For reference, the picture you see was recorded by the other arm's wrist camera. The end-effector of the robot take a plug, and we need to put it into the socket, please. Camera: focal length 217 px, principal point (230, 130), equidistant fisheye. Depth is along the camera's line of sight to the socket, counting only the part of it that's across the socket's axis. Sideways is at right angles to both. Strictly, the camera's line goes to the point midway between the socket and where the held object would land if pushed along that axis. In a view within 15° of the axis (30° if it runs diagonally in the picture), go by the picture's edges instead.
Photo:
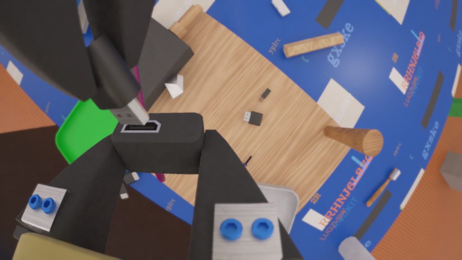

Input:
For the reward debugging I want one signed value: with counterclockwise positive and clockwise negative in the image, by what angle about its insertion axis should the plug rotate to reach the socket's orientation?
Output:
25°
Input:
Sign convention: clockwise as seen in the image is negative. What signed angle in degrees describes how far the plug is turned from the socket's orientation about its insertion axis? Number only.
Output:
-25
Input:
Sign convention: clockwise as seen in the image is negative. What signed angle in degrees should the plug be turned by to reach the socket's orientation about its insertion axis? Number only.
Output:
25
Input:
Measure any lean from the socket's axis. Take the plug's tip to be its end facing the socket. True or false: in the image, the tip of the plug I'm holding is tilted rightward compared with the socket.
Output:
True
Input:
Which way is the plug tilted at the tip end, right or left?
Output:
Right
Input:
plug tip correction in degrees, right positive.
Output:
-19
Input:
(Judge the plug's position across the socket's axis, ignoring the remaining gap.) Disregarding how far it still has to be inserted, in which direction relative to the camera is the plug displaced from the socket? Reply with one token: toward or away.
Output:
toward
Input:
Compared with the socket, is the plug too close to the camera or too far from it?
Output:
Too close
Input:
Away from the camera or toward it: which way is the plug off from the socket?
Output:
toward
